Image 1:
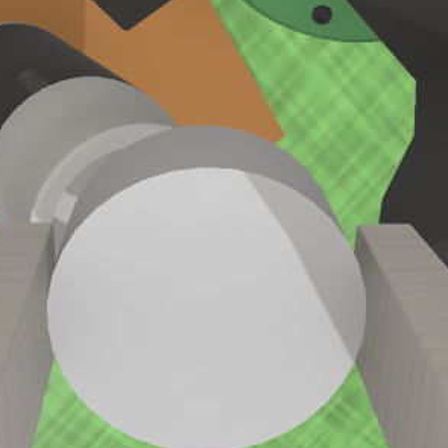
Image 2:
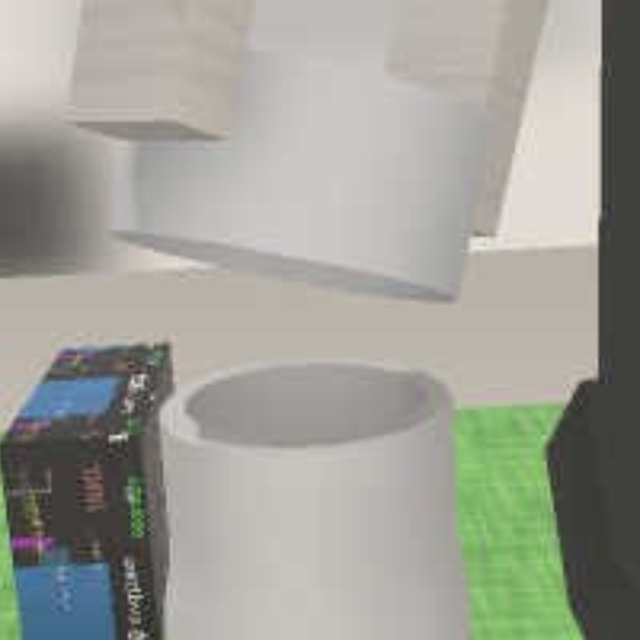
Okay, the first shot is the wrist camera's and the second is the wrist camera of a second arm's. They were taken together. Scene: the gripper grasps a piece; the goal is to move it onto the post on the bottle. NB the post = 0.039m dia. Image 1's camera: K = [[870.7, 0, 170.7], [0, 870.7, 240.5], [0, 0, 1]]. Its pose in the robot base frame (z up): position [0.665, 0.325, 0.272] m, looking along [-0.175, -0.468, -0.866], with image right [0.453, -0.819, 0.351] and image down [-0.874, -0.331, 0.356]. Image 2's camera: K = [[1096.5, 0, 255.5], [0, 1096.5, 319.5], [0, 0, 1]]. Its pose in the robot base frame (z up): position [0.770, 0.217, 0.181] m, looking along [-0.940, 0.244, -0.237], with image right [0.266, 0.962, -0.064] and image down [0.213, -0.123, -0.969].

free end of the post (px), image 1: (138, 232)
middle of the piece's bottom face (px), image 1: (201, 258)
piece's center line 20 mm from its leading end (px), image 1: (206, 316)
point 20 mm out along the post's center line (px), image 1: (178, 276)
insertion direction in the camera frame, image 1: [-0.35, -0.36, 0.87]
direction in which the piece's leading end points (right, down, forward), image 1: [0.00, -0.38, 0.92]
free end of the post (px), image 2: (305, 397)
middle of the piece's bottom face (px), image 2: (283, 269)
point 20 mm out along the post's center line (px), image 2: (296, 249)
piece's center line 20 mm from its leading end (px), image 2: (313, 113)
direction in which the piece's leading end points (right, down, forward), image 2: [-0.19, 0.98, -0.01]
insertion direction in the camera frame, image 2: [0.06, 0.97, 0.24]
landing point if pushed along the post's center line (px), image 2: (291, 408)
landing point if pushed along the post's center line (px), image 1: (162, 220)
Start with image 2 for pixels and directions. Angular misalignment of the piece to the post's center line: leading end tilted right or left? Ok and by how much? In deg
left, 14°
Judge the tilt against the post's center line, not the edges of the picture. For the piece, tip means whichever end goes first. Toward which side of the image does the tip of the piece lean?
Left
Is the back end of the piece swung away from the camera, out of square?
Yes
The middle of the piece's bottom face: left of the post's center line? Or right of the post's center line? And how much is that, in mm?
left, 1.9 mm
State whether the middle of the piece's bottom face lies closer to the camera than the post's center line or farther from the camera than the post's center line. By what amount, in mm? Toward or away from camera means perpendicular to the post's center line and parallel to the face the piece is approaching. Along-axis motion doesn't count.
closer, 4.4 mm
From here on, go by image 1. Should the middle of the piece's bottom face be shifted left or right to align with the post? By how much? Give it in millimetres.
left, 4.5 mm
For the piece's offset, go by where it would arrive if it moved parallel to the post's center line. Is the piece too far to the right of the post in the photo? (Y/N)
Y
